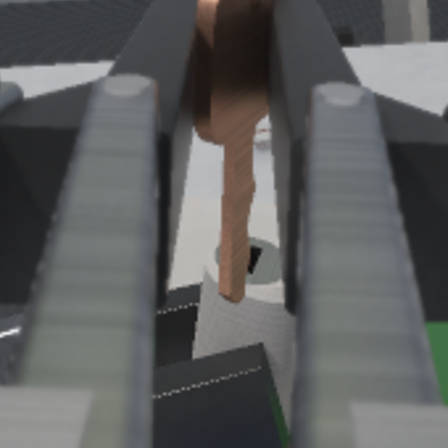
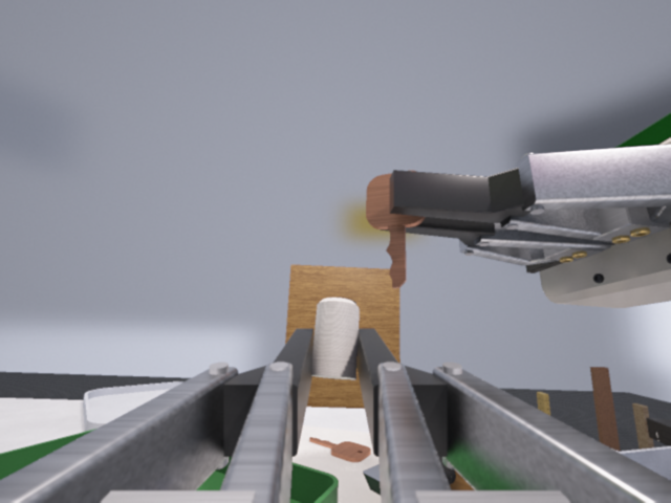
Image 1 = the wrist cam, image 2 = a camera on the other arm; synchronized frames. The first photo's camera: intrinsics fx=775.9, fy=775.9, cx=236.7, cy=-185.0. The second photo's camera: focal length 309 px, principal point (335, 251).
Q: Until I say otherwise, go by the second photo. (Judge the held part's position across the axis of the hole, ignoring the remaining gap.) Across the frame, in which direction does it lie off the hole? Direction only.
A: right

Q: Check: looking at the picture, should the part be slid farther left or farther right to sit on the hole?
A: Farther left

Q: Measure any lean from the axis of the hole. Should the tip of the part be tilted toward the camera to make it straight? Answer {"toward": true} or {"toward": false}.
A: {"toward": true}

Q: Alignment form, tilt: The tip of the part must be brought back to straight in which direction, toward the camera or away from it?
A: The tip must be brought back 6° toward the camera.
